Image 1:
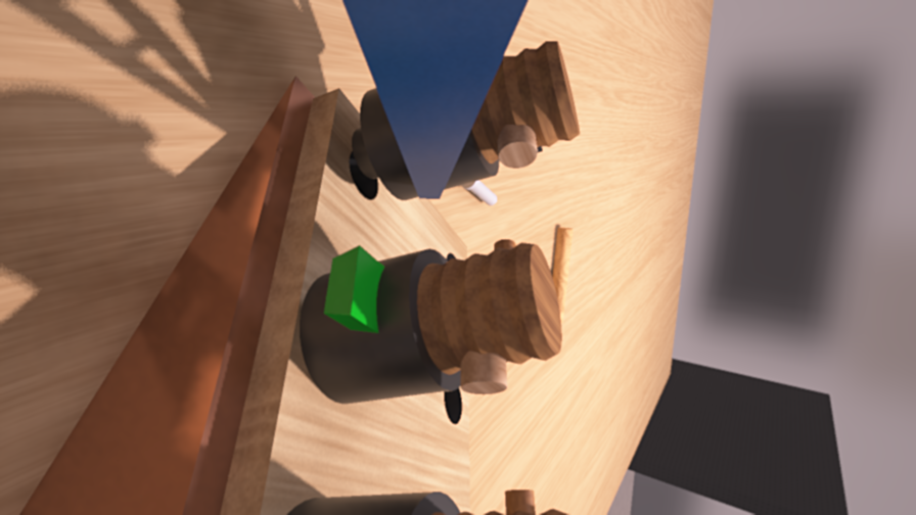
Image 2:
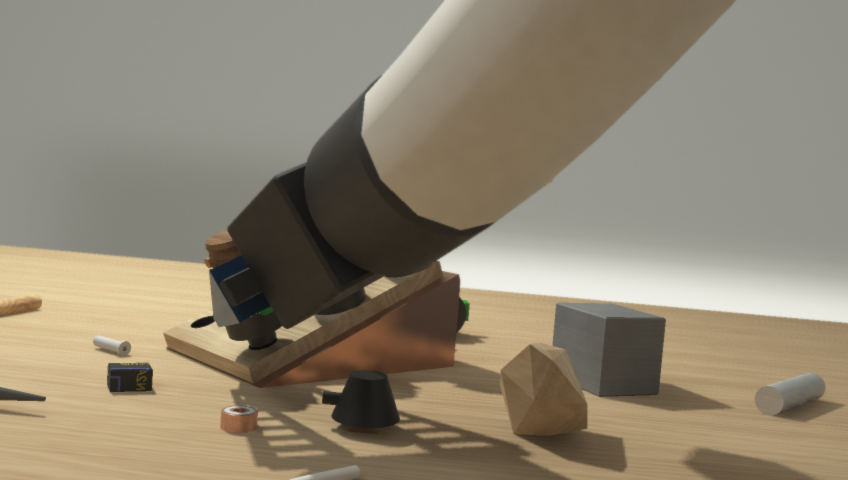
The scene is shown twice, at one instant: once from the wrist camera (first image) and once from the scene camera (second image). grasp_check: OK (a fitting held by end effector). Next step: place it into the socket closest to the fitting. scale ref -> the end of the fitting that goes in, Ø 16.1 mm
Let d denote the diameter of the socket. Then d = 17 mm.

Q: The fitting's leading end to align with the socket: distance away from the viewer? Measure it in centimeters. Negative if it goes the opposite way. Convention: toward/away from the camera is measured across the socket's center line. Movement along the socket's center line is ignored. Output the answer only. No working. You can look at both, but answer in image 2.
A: +0.6

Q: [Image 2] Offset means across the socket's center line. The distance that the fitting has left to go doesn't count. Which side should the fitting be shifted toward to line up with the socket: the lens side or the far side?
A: the far side

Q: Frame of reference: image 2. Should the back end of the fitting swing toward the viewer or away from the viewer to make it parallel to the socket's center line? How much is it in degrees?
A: 1° toward

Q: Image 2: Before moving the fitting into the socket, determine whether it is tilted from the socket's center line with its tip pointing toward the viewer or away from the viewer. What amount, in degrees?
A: 1° toward
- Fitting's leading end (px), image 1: (365, 154)
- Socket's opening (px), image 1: (364, 174)
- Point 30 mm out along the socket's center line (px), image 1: (449, 147)
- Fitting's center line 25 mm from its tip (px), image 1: (438, 130)
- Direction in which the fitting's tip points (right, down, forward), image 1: [-0.92, 0.21, 0.33]
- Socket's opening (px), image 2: (262, 342)
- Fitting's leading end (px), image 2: (263, 340)
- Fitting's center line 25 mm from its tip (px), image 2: (249, 300)
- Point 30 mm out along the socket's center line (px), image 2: (248, 295)
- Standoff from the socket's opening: 0.4 cm
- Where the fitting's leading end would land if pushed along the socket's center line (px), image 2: (265, 346)
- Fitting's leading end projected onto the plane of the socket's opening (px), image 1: (354, 157)

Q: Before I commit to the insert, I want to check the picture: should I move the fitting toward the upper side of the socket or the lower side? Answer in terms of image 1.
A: Move it toward the lower side in the picture.
